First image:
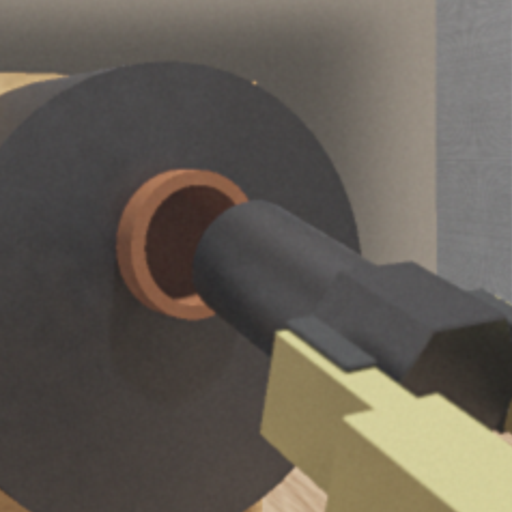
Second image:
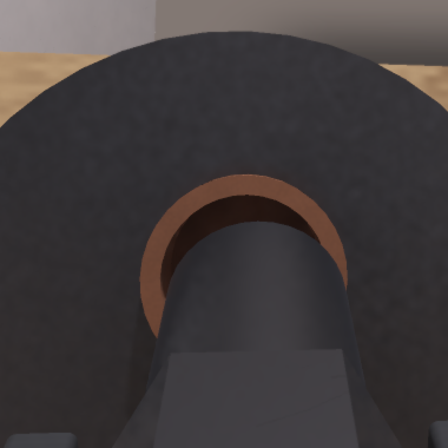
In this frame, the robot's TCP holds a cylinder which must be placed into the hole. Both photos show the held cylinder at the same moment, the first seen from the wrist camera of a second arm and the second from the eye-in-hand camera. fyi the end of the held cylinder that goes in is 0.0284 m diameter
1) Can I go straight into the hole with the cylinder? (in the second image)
Not yet. Swing the cylinder's tail end 18° up in the image, pivoting on its tip. Move the cylinder 2.1 mm left and 2.1 mm up in the image. Then guide it straight in.
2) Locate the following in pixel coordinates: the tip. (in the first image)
[245, 258]
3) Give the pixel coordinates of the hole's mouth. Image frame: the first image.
[198, 244]
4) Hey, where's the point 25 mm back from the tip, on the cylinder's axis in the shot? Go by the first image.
[309, 302]
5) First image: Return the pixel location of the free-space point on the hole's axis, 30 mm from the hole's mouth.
[269, 254]
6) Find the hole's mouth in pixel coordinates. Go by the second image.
[244, 278]
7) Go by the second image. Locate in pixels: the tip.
[257, 305]
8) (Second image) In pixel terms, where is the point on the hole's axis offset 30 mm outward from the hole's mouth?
[243, 305]
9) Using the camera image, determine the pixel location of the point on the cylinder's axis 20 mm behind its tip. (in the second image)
[257, 372]
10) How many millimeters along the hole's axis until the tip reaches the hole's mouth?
17.4 mm
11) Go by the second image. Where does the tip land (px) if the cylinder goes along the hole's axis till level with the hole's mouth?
[256, 290]
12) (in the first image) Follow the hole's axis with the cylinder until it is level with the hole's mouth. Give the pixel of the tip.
[205, 252]
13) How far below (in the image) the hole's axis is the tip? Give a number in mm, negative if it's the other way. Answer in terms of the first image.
1.6
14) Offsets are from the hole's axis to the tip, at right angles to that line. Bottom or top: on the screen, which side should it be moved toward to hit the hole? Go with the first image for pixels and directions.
top
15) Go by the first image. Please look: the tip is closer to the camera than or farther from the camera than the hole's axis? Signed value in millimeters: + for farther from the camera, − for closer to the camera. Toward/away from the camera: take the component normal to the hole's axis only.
2.5
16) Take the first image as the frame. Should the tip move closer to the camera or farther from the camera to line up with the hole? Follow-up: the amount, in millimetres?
2.5 mm closer
